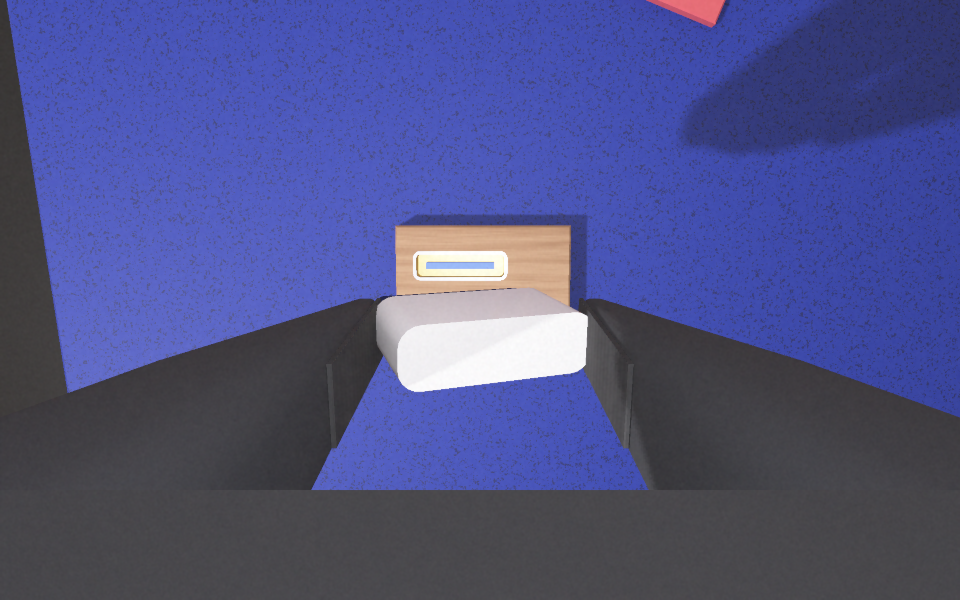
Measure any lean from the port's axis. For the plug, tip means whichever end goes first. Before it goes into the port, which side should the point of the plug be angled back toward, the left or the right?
It should be angled back toward the right.
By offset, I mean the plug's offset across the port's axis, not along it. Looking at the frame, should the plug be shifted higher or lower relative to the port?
Higher
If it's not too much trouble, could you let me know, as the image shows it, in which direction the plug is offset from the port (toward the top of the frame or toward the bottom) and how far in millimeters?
Toward the bottom of the frame, 4.5 mm
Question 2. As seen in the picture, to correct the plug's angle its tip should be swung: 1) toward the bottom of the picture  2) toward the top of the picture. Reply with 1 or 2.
1
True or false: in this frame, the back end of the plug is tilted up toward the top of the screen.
False
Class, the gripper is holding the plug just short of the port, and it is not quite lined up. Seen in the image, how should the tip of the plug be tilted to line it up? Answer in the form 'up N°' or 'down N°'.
down 8°
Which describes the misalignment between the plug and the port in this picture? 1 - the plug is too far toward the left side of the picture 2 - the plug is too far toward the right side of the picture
2
